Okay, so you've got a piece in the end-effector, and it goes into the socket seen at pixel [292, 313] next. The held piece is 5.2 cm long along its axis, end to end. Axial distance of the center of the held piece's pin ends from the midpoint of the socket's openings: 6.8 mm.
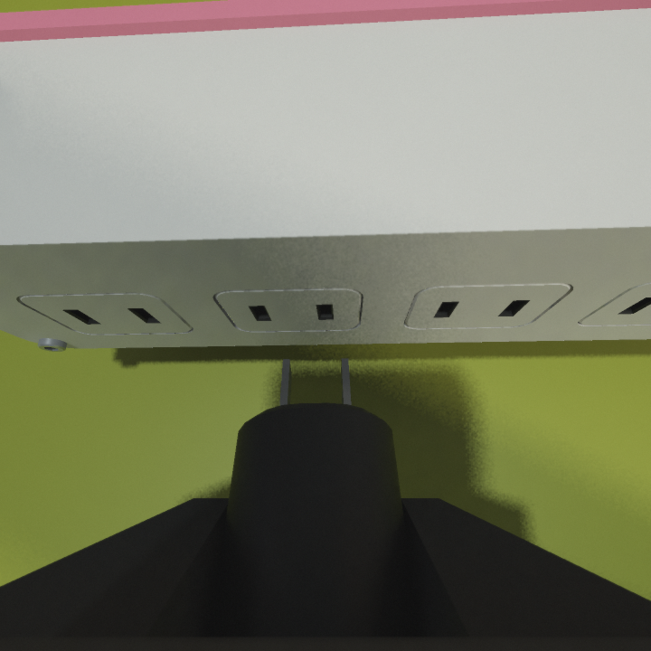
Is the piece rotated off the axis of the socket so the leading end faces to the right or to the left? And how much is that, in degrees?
0 degrees
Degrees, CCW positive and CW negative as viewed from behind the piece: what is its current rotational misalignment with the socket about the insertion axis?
-3°
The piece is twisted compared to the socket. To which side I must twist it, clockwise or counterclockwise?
Counterclockwise
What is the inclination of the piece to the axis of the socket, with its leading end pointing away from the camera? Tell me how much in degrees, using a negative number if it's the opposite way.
21
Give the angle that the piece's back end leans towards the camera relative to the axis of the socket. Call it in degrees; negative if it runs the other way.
21
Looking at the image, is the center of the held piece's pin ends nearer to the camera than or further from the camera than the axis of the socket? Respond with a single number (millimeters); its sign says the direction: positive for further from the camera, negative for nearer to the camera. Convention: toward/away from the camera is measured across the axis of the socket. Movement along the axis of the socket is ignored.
14
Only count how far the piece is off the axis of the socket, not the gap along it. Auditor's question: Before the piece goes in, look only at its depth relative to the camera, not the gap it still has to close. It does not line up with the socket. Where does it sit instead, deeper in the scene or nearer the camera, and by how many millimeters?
Deeper in the scene, 14 mm
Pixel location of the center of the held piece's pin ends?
(316, 365)
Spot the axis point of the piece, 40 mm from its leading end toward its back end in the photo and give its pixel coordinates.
(315, 575)
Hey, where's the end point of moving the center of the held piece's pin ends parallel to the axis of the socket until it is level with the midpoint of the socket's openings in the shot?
(316, 337)
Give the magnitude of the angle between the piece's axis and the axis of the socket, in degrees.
21 degrees
